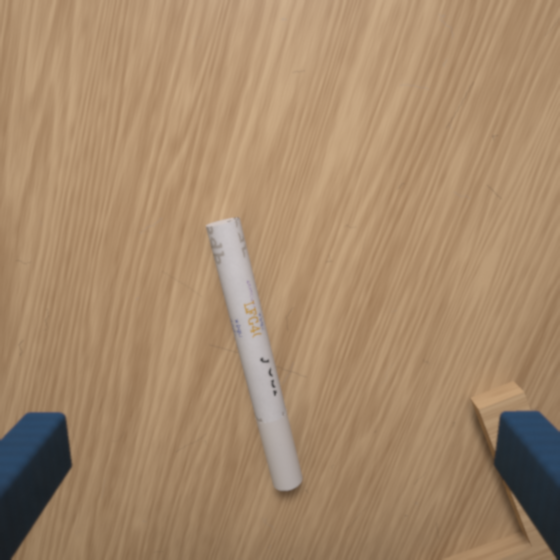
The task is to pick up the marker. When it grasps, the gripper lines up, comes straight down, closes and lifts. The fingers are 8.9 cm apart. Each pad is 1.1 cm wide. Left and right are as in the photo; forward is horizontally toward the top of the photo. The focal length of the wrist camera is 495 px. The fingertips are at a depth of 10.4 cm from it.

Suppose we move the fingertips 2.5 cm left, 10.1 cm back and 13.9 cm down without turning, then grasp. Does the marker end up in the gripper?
Yes

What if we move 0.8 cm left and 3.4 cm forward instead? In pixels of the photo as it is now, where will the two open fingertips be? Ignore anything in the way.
[11, 284] and [475, 282]

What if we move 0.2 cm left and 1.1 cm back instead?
[66, 484] and [480, 483]

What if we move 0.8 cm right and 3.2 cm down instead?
[146, 373] and [474, 372]
